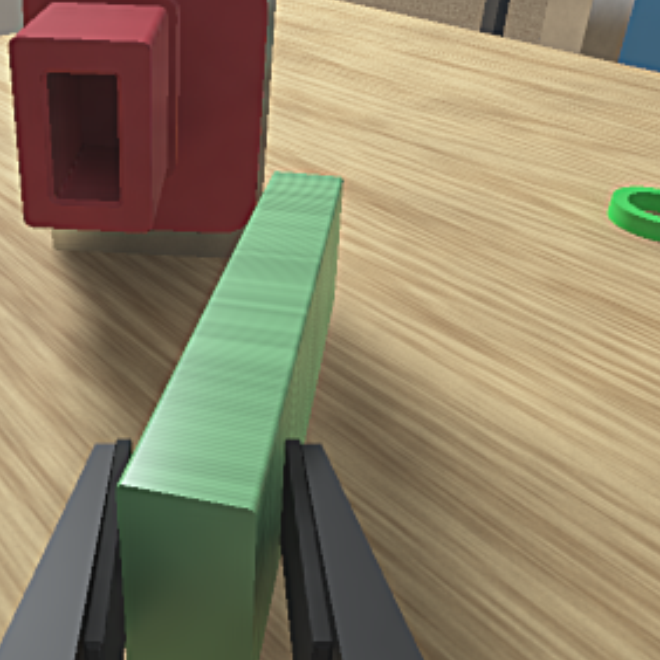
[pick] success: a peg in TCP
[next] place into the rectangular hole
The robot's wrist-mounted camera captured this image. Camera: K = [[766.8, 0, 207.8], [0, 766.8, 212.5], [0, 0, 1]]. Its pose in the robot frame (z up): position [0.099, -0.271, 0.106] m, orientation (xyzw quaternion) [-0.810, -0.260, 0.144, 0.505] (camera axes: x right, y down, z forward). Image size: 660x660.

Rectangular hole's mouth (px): (83, 141)
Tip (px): (304, 237)
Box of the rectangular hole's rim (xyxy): [44, 73, 119, 203]
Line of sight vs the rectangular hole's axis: 24°
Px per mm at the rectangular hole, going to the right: 5.1
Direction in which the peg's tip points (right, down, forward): [0.25, -0.39, 0.89]
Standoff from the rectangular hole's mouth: 9 mm
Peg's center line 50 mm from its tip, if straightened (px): (328, 415)
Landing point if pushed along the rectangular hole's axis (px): (301, 215)

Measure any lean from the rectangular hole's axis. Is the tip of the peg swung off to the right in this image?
Yes.

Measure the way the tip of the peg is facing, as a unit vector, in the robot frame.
[-0.34, 0.94, -0.04]

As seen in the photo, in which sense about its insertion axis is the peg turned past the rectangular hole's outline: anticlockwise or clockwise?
anticlockwise

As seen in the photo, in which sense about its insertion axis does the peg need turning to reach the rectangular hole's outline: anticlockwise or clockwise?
clockwise

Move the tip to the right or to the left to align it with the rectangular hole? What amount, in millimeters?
Left, 45 mm

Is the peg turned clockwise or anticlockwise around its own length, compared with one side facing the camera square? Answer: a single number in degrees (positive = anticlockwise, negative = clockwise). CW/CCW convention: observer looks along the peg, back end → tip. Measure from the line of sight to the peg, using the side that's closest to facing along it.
13

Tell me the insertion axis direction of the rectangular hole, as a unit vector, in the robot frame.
[-0.53, 0.85, 0.00]

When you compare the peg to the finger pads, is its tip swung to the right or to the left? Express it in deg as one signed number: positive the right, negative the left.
14

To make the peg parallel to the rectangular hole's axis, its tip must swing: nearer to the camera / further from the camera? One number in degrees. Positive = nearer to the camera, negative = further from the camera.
1

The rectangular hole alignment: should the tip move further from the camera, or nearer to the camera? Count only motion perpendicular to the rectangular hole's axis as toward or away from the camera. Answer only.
Nearer

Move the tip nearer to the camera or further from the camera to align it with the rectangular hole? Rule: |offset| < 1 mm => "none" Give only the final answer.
Nearer
